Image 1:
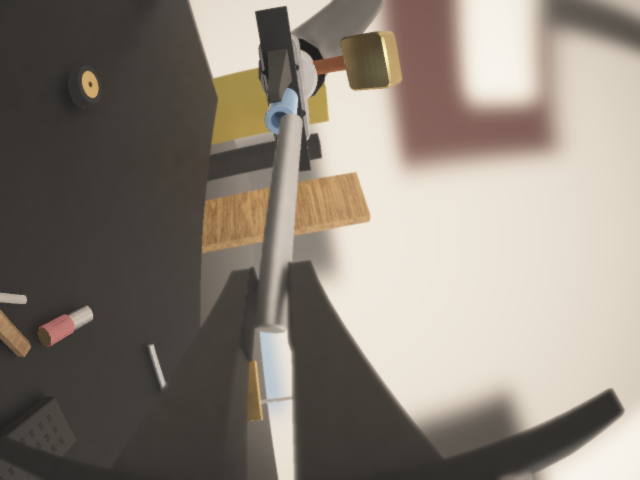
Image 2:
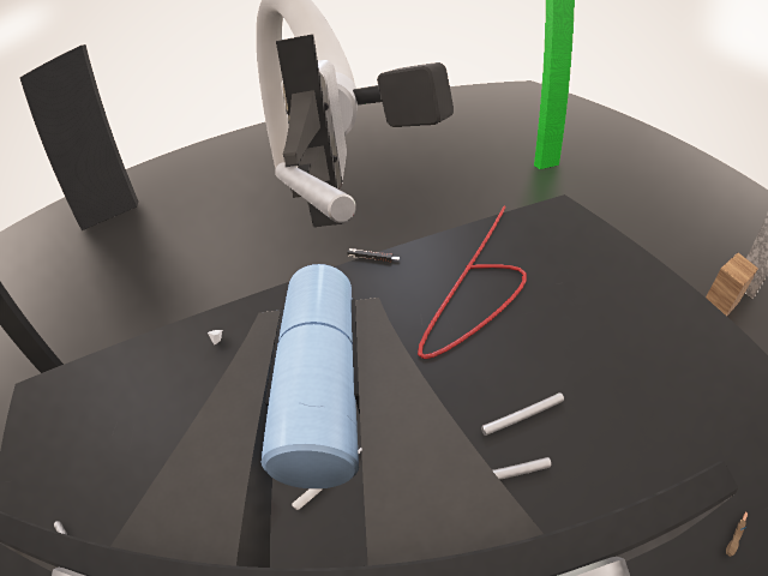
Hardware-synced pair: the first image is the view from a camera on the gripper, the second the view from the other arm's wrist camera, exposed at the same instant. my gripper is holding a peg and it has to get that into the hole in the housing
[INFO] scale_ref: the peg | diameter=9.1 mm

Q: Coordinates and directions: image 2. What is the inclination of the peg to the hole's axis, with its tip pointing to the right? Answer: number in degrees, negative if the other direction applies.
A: +21

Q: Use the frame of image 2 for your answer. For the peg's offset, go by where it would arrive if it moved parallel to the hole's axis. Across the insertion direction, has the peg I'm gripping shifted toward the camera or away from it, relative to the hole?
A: It has shifted toward the camera.

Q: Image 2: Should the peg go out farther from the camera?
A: Yes

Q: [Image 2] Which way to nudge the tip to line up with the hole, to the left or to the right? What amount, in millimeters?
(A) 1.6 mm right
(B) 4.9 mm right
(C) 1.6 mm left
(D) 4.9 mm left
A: D

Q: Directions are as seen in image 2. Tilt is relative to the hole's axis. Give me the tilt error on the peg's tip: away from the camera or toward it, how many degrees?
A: Toward the camera, 12°
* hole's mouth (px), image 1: [280, 120]
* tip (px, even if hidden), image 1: [291, 121]
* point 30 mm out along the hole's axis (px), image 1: [275, 140]
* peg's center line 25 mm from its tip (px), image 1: [286, 166]
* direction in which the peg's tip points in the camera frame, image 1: [0.02, -0.88, 0.48]
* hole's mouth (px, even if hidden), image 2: [319, 290]
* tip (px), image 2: [342, 209]
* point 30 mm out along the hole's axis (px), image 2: [325, 232]
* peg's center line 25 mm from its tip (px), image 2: [318, 193]
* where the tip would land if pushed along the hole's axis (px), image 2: [341, 259]
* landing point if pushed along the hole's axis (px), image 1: [293, 105]
